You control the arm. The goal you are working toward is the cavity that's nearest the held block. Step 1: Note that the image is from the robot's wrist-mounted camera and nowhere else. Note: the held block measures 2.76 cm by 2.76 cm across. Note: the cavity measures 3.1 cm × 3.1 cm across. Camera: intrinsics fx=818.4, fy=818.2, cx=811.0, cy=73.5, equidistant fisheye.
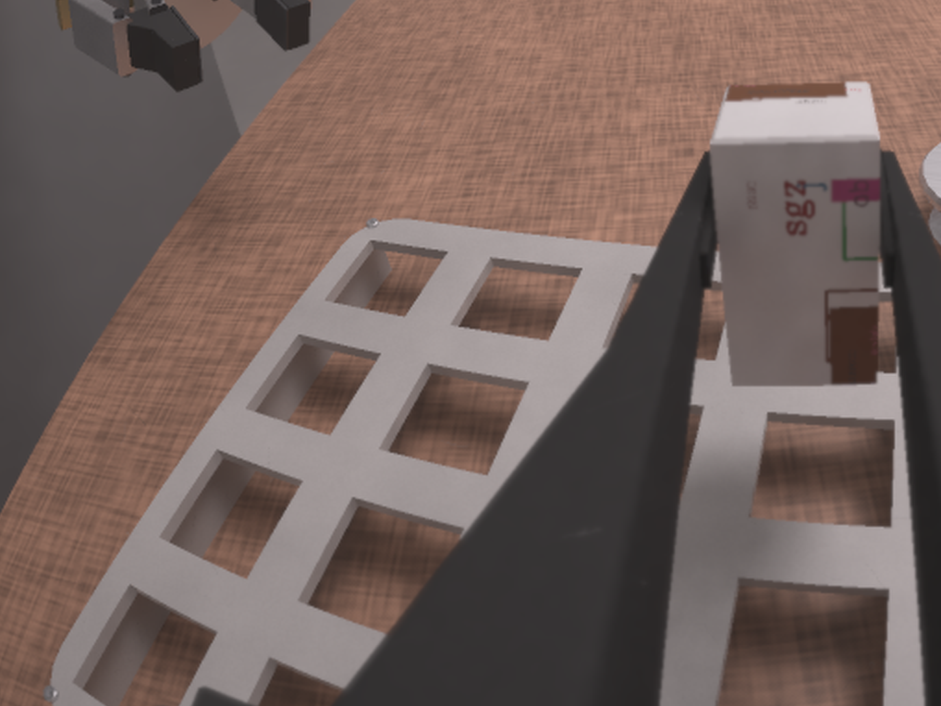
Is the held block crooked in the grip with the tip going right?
Yes
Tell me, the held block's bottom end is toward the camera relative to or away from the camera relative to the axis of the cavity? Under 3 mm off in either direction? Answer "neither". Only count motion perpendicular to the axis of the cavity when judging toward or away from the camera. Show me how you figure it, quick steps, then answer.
Tip at (805,345), cavity at (825,467)
Gap along the axis ≈ 35.6 mm
Pushed straight in, it lands at (806,447)
Its miss has a component of 19.9 px away from the camera
Scale that way ≈ 3.39 px/mm
Offset = 19.9 / 3.39 = 5.9 mm
Final answer: Away
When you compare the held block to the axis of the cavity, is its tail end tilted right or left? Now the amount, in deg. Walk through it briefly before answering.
Tip at (805,345)
50 mm back along its center line: (796,118)
If it were straight, that would be at (804,139)
The difference has a component of 8.3 px left
At about 5.78 px/mm, that's 8.3 / 5.78 = 1.4 mm
Its tail end leans asin(1.4 / 50) = 2° that way, so its tip points right
Final answer: Left, 2°
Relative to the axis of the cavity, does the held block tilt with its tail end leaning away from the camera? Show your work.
Tip at (805,345)
50 mm back along its center line: (796,118)
If it were straight, that would be at (804,139)
The difference has a component of 23.3 px away from the camera
At about 2.99 px/mm, that's 23.3 / 2.99 = 7.8 mm
Its tail end leans asin(7.8 / 50) = 9° that way, so its tip points toward the camera
Final answer: Yes
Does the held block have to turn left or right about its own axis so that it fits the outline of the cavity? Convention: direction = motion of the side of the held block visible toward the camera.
Left
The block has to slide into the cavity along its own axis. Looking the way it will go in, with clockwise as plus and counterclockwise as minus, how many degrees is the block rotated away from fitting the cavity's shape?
-5°
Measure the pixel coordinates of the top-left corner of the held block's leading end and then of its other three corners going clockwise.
(745,310), (865,307), (873,384), (736,386)
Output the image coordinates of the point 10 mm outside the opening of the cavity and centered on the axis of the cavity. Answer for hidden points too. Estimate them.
(826,442)
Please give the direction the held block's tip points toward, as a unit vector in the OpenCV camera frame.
[0.03, 0.95, 0.31]
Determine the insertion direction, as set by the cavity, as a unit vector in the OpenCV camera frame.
[0.00, 0.89, 0.46]
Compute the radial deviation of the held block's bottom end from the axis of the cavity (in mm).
7.4 mm
